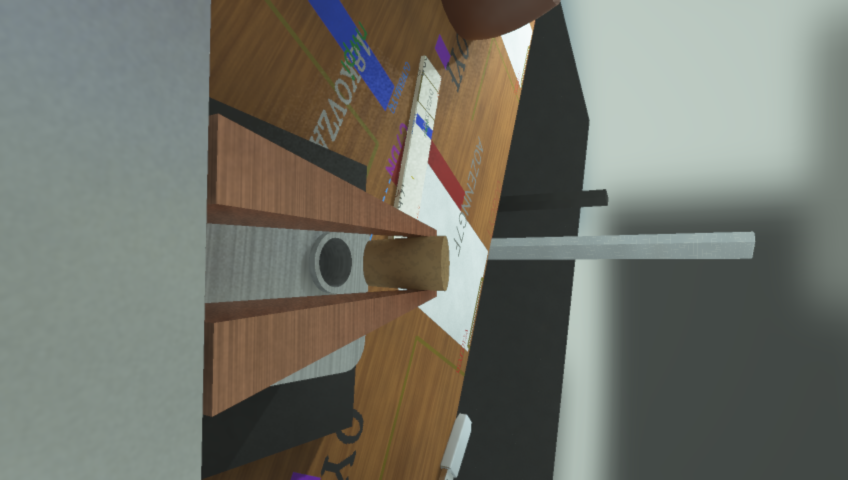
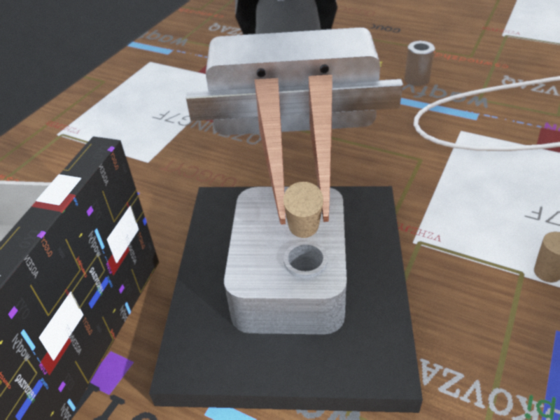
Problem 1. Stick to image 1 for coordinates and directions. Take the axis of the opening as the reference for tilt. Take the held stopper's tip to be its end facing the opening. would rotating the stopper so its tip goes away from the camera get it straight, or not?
yes
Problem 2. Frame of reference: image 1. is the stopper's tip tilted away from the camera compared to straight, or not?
no
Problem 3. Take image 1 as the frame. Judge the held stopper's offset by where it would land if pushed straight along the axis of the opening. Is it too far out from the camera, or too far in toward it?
Too far in toward the camera, 5.1 mm.
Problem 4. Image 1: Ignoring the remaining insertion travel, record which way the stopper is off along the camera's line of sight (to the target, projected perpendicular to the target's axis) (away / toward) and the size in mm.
Toward, 5.1 mm
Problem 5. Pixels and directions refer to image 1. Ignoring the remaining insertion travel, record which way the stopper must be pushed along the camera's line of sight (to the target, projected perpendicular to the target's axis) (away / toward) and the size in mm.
Away, 5.1 mm
